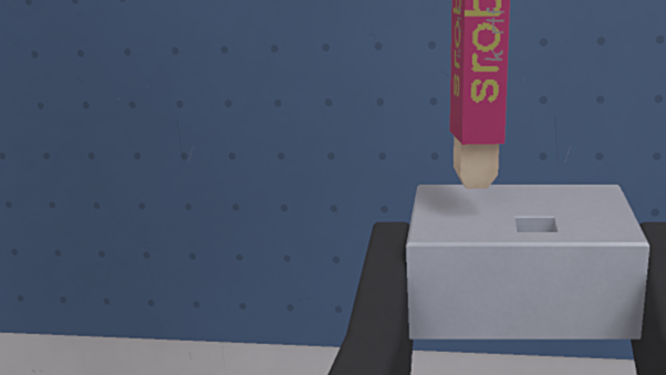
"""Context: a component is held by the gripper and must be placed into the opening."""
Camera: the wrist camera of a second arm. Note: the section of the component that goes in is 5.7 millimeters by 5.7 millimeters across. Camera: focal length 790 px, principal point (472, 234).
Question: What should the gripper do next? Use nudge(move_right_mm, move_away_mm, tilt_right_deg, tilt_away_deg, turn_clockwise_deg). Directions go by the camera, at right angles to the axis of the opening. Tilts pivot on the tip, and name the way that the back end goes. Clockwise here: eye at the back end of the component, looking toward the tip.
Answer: nudge(9.4, -1.9, -1, -5, 12)
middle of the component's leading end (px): (474, 185)
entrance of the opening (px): (535, 224)
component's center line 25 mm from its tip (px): (479, 16)
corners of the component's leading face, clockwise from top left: (462, 183), (483, 182), (487, 188), (466, 189)
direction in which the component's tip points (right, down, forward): [-0.02, 0.95, 0.31]
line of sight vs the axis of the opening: 67 deg
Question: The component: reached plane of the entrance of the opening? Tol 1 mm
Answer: no
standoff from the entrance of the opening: 5.4 mm
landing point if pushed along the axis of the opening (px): (474, 218)
